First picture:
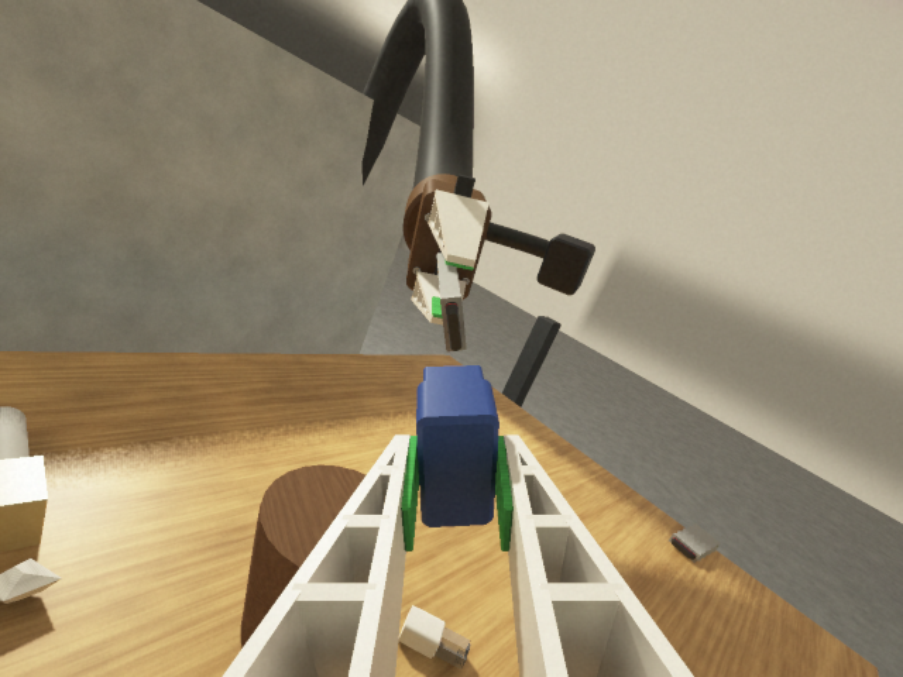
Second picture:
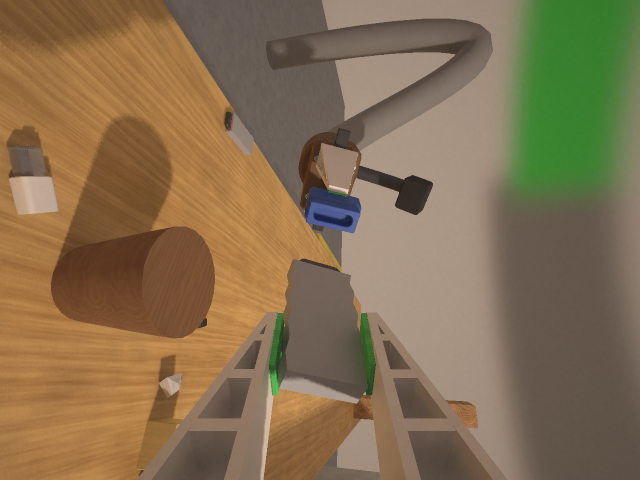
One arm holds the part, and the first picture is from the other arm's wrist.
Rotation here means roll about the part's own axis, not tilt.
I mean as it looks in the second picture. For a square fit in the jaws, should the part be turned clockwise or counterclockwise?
Counterclockwise
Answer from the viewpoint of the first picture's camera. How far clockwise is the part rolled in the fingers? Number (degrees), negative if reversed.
-20
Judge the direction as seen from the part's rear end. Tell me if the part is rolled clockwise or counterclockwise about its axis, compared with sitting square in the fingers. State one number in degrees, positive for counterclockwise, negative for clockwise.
-20
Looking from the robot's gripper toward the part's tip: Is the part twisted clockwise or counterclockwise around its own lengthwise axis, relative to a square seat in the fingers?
Clockwise
